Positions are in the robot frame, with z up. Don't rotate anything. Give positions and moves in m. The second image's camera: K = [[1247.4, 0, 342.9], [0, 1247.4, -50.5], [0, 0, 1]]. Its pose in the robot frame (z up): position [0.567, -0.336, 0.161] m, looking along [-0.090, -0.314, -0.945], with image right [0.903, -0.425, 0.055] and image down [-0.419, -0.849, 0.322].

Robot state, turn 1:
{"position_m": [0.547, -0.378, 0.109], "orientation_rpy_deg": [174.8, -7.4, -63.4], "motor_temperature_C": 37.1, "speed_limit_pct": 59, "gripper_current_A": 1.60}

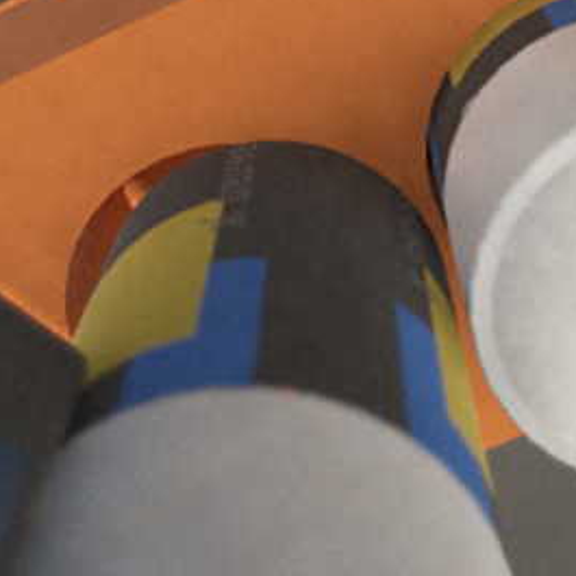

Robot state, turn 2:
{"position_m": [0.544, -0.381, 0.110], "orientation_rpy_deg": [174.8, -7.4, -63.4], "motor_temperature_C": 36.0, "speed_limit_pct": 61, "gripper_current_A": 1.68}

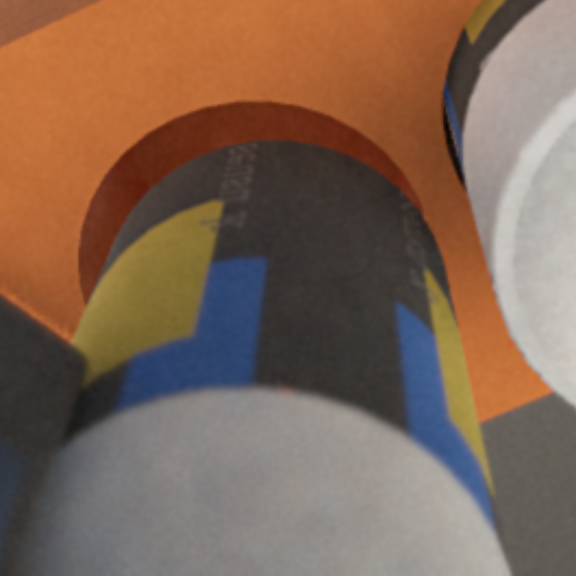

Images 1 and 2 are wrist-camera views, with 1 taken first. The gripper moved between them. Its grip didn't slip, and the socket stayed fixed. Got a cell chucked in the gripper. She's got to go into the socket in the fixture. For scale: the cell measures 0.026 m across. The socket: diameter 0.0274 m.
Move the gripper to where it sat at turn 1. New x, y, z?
[0.547, -0.378, 0.109]
